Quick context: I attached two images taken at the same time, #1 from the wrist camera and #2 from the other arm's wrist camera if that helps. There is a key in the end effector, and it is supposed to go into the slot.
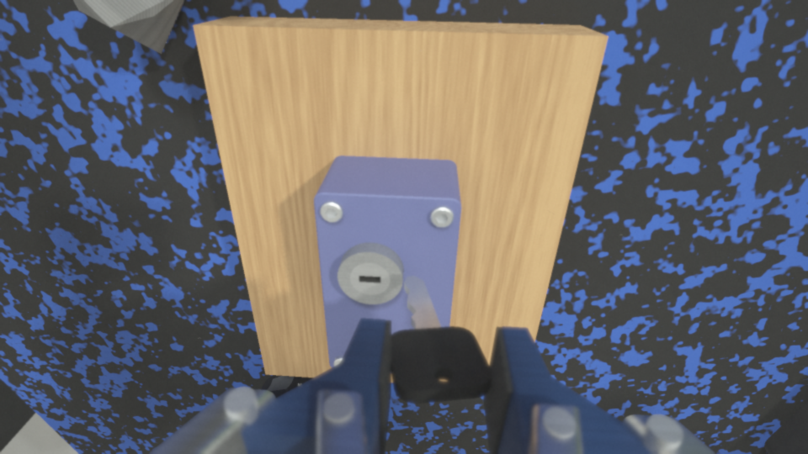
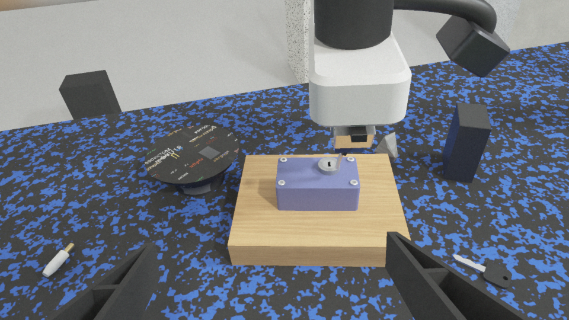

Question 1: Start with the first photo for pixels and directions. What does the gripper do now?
Swing the key's rear end 10° left and 11° to the far side, pivoting on its tip. Shift the key 12 mm left and 7 mm to the far side. Then slide it straight in.
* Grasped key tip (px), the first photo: (410, 279)
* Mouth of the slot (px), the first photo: (370, 279)
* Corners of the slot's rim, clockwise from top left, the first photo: (358, 275), (381, 276), (381, 282), (359, 281)
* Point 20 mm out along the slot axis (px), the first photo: (360, 325)
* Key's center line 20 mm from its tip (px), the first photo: (423, 318)
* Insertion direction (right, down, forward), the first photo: [0.06, -0.51, 0.86]
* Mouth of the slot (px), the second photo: (329, 164)
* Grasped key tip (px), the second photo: (336, 168)
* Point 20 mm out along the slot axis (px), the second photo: (329, 146)
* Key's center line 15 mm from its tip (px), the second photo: (340, 157)
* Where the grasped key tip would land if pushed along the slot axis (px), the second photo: (336, 173)
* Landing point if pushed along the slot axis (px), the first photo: (411, 266)
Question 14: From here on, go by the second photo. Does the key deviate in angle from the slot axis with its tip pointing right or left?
Left
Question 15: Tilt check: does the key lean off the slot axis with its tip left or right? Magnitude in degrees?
10° left
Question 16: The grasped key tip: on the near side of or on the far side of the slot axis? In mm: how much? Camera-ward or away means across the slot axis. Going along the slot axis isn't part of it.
12 mm to the near side
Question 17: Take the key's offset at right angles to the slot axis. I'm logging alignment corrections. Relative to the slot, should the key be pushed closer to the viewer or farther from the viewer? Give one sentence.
It should be pushed farther from the viewer.
